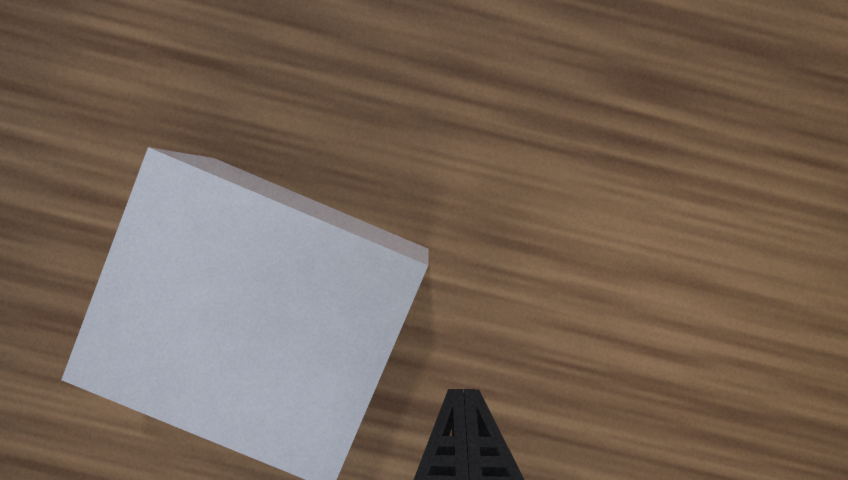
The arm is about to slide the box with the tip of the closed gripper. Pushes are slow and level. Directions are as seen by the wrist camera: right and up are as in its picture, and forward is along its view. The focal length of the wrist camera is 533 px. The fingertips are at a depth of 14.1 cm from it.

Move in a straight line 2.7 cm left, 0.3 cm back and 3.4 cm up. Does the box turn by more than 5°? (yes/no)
yes

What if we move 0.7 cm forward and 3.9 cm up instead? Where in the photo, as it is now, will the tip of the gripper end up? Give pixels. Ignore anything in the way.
(460, 251)

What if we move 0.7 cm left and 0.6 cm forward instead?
(435, 394)
